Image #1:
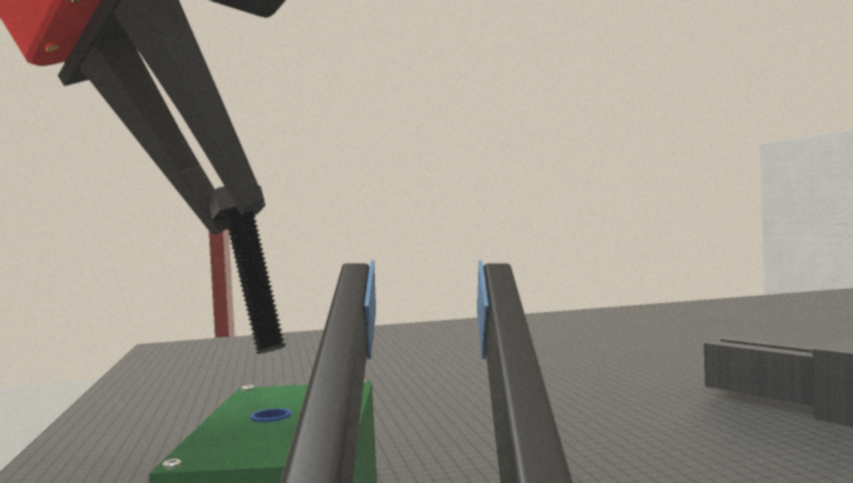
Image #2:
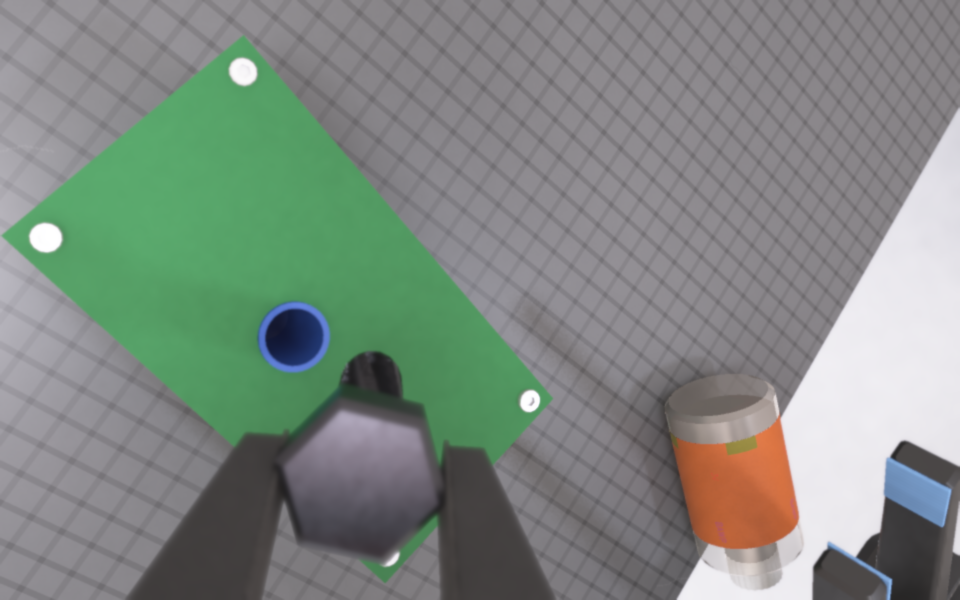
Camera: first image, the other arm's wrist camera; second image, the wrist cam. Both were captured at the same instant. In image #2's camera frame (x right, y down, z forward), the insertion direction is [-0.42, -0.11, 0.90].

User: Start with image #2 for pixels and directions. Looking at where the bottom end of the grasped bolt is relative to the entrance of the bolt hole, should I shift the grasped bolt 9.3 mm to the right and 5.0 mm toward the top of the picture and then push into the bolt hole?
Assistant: Not yet. That move goes the wrong way. Swing the grasped bolt's back end 18 degrees to the right, pivoting on its tip. Move the grasped bolt 9.3 mm to the left and 5.0 mm toward the top of the picture. Then guide it straight in.
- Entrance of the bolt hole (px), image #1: (270, 413)
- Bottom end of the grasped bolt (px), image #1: (271, 350)
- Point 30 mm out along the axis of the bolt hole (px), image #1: (266, 338)
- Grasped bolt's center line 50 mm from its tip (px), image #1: (242, 226)
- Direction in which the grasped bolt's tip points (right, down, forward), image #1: [0.27, 0.94, -0.19]
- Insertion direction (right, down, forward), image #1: [0.05, 1.00, 0.04]
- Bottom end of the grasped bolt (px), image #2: (371, 379)
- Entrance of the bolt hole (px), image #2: (294, 337)
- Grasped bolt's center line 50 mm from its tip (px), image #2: (365, 449)
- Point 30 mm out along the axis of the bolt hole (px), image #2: (328, 361)
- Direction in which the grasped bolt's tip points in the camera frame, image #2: [-0.11, -0.10, 0.99]
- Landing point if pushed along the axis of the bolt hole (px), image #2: (336, 356)
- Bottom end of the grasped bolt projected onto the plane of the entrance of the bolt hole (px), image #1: (275, 420)
